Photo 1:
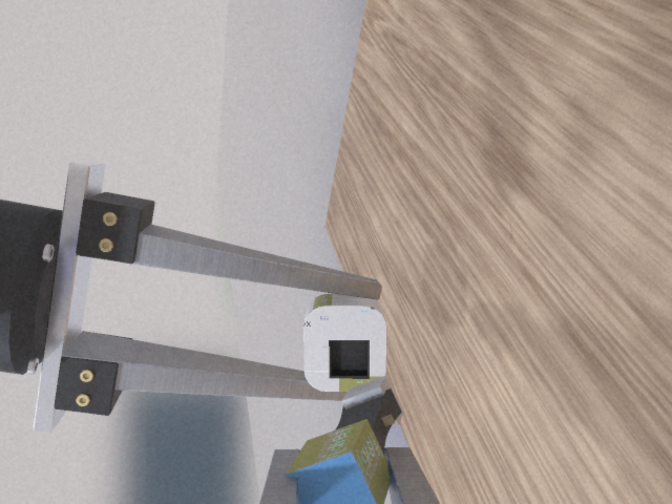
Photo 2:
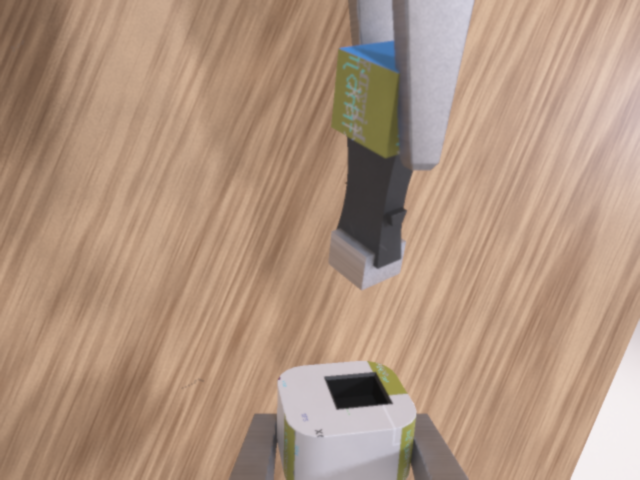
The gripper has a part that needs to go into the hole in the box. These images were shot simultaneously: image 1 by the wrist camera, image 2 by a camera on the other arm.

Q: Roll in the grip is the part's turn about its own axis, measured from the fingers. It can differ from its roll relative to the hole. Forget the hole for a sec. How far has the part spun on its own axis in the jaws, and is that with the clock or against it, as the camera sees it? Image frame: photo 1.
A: 26.3 degrees against the clock
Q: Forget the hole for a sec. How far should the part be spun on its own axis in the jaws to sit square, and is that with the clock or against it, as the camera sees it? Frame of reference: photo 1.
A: 26.3 degrees with the clock
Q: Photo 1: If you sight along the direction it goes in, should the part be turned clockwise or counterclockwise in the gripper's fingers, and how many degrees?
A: Clockwise, 26.3 degrees
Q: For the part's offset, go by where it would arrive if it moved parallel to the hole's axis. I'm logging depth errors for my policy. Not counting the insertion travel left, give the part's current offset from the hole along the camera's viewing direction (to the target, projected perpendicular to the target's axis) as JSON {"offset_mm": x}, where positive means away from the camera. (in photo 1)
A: {"offset_mm": 2.5}
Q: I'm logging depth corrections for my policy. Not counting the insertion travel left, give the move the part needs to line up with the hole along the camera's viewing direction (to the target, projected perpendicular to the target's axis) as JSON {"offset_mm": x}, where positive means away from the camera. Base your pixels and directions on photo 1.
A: {"offset_mm": -2.5}
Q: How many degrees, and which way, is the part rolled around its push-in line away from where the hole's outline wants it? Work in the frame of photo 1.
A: 26.3° counterclockwise.
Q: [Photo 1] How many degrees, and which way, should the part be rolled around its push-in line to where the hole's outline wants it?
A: 26.3° clockwise.
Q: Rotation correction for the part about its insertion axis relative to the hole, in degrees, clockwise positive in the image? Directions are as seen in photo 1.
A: +26.3
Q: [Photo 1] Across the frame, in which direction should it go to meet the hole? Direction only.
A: left
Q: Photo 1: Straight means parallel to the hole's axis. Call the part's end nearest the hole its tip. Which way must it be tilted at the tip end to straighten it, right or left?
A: left
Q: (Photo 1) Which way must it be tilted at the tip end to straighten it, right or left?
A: left
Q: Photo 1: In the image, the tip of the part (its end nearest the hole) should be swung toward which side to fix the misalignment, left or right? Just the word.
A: left
